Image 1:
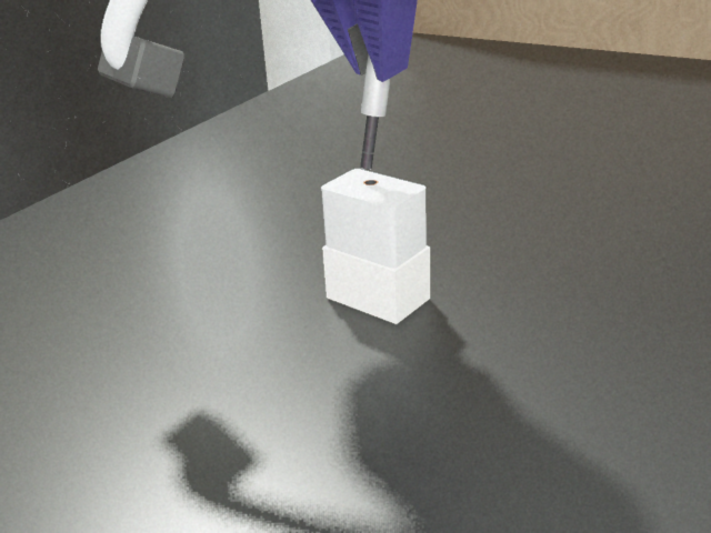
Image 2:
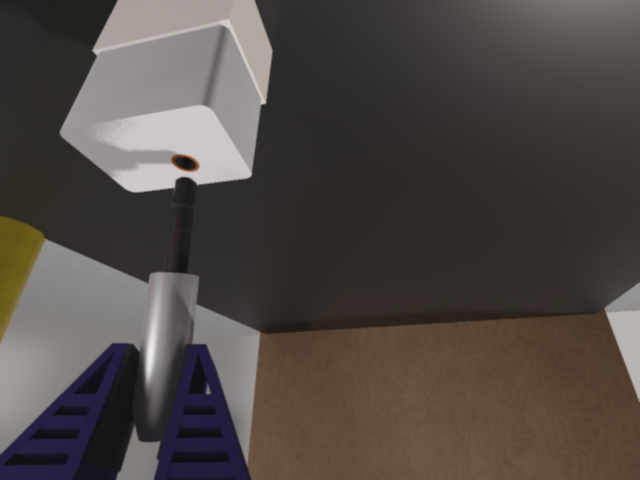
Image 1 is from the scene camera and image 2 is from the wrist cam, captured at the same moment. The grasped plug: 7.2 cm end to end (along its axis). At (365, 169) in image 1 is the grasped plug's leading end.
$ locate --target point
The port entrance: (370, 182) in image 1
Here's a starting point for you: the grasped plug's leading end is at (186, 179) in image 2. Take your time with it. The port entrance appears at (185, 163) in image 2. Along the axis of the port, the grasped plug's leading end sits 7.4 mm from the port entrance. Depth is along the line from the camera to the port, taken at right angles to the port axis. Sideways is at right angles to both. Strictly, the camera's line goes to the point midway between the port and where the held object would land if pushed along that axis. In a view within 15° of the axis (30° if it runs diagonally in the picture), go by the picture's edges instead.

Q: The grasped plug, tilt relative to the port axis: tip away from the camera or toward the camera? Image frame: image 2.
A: Toward
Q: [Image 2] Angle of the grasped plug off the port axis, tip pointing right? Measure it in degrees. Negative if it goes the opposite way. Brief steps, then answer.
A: Tip at (186, 179)
50 mm back along its center line: (166, 348)
If it were straight, that would be at (145, 345)
The difference has a component of 22.4 px right
At about 4.2 px/mm, that's 22.4 / 4.2 = 5.3 mm
Its rear end leans asin(5.3 / 50) = 6° that way, so its tip points left
Answer: -6
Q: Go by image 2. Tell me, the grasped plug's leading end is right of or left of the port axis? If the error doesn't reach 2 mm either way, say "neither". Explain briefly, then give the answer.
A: Tip at (186, 179), port at (185, 163)
Gap along the axis ≈ 7.4 mm
Pushed straight in, it lands at (190, 160)
Its miss has a component of 4.6 px right
Scale that way ≈ 3.39 px/mm
Offset = 4.6 / 3.39 = 1.4 mm
Answer: neither
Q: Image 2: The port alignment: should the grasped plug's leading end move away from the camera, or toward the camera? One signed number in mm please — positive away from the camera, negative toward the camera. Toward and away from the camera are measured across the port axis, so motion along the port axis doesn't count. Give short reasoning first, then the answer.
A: Image 2: tip at (186, 179), port at (185, 163)
Image 1: tip at (365, 169), port at (370, 182)
Let g be the gap along the axis, d the offset away from image 2's camera, and s the offset to the right in image 2
s ≈ 1.4 mm
In image 2 it looks 4.7 mm out along the axis: 0.8 g + 0.59 d = 4.7
In image 1 it looks -2.3 mm across the axis (right is positive): 0.98 d - 0.21 s = -2.3
Solving: g = 7.4 mm, d = -2.0 mm
Answer: 2.0
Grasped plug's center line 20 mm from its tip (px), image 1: (370, 132)
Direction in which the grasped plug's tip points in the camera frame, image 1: [-0.12, 0.93, 0.35]
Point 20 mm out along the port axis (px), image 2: (172, 216)
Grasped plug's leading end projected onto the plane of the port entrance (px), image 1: (366, 181)
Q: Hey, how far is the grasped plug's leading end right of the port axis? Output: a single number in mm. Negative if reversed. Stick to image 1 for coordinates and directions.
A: -2.3
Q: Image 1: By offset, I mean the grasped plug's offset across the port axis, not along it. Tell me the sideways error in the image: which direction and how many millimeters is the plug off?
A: Left, 2.3 mm
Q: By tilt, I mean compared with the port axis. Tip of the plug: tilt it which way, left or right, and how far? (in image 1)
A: 10° to the right
